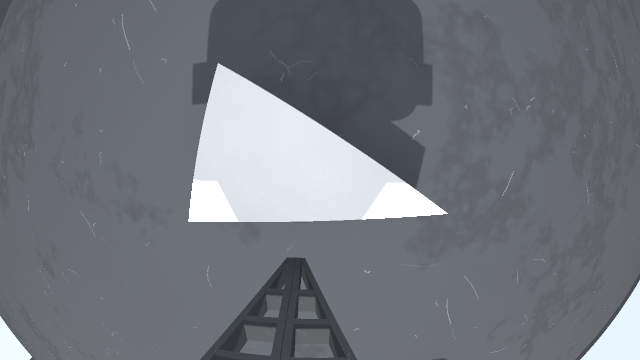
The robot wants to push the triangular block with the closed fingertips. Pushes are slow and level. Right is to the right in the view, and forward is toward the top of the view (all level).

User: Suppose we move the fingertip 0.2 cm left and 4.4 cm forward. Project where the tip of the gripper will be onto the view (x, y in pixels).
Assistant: (288, 177)

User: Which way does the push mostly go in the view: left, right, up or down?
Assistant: up

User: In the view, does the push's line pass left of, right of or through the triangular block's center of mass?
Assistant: Through it

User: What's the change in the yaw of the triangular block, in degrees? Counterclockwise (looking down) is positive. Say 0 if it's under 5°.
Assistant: 0
